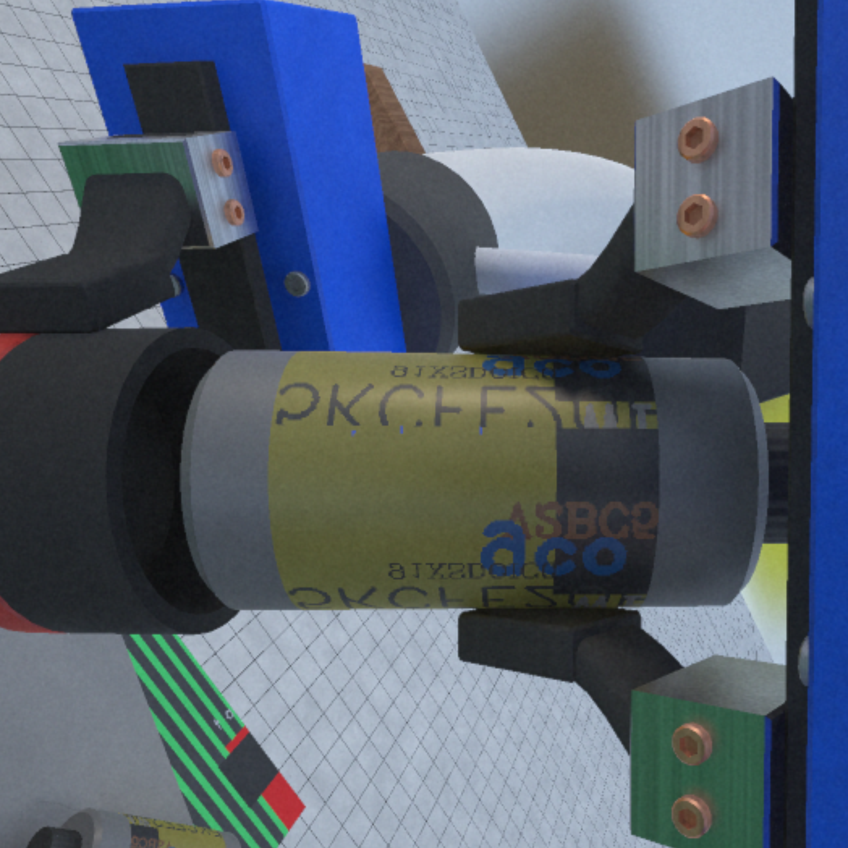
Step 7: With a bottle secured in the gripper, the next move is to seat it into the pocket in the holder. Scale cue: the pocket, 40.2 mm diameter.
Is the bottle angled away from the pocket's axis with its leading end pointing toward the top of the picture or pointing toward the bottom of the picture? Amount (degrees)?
0°
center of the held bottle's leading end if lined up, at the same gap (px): [251, 481]
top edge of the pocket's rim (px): [206, 349]
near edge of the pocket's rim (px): [121, 482]
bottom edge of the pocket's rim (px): [211, 612]
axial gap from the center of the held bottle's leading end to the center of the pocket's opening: 7 mm
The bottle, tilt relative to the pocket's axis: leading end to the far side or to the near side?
near side
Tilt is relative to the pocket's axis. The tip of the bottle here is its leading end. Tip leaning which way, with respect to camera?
Toward the camera.
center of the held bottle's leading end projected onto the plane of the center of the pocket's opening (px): [186, 480]
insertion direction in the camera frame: [-1.00, 0.00, 0.07]
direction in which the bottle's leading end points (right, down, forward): [-1.00, 0.00, -0.08]
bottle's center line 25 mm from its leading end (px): [406, 481]
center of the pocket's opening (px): [209, 481]
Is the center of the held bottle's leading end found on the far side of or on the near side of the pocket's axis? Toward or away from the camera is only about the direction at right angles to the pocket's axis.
near side
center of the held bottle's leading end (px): [230, 480]
